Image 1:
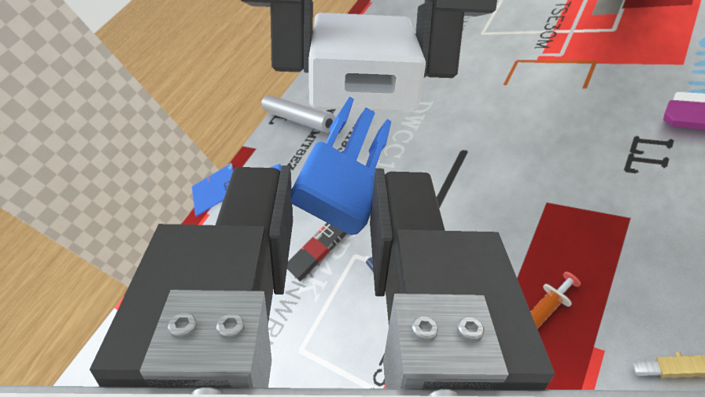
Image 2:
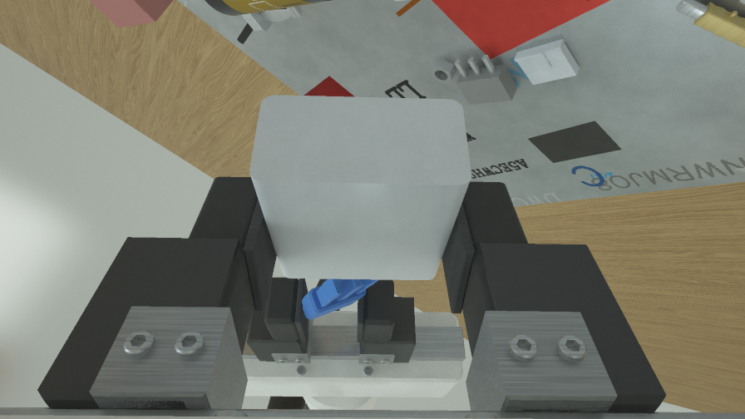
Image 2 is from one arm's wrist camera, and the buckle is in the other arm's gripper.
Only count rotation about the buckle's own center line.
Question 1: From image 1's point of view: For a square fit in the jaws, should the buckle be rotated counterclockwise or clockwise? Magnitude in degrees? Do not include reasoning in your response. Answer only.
Counterclockwise, 23°
